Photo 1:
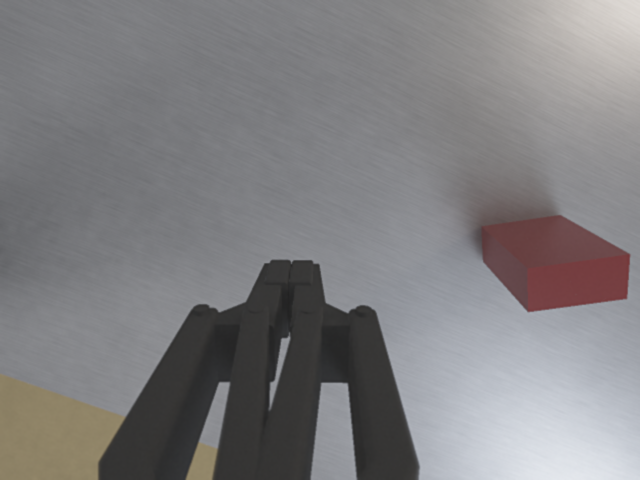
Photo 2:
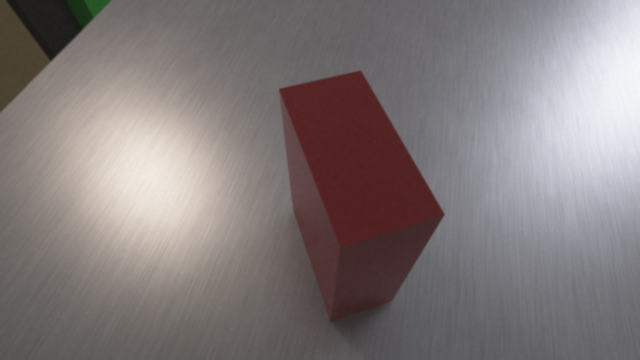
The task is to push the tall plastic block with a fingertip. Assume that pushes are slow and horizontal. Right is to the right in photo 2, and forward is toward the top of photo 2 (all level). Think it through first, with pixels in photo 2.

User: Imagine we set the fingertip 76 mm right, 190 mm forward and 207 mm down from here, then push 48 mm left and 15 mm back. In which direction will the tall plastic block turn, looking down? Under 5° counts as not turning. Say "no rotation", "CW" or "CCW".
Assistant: Center of mass: [343, 211]
Path: [438, 238] to [348, 265]
Looking along the push, its line passes 11 mm left of the center of mass.
Pushing on the left turns it clockwise.
Answer: CW
